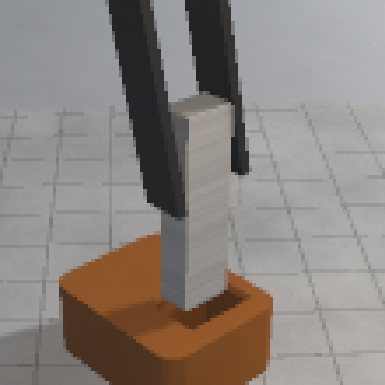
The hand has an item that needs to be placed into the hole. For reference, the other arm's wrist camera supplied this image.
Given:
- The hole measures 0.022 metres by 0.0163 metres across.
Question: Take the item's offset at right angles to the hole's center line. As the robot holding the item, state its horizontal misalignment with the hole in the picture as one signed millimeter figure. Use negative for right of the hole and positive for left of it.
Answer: +1.8 mm

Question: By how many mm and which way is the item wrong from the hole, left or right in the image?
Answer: 1.8 mm left

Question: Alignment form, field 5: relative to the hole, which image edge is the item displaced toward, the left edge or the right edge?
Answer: Left edge
